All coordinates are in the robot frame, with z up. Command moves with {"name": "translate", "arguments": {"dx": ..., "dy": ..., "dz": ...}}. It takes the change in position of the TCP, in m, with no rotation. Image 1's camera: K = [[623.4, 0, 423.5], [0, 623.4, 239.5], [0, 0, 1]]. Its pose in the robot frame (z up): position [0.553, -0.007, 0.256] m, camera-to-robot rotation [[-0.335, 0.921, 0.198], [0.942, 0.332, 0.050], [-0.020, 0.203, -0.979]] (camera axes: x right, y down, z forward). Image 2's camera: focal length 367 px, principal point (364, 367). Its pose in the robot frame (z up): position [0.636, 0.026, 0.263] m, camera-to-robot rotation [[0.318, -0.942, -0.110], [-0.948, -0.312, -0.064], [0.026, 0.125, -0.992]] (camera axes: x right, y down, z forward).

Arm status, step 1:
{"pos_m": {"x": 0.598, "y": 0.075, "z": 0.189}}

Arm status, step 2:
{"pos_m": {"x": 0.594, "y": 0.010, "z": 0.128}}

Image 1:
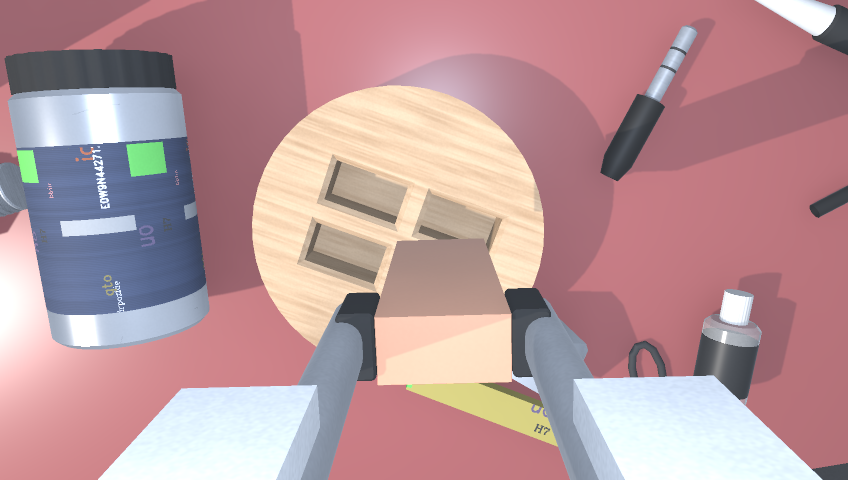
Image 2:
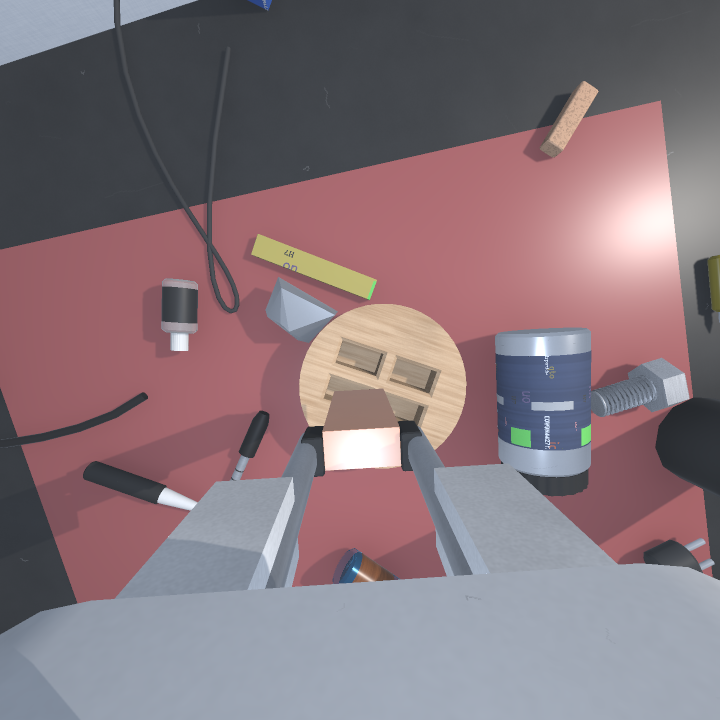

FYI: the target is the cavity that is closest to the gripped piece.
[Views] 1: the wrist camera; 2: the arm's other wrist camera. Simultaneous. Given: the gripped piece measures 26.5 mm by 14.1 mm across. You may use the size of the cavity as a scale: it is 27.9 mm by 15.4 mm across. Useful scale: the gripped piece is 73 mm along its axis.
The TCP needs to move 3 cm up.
{"name": "translate", "arguments": {"dx": 0.000, "dy": 0.000, "dz": 0.030}}
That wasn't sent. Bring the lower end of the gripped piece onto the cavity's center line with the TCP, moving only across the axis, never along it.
{"name": "translate", "arguments": {"dx": -0.006, "dy": 0.006, "dz": 0.000}}
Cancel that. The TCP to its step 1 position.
{"name": "translate", "arguments": {"dx": 0.004, "dy": 0.065, "dz": 0.061}}
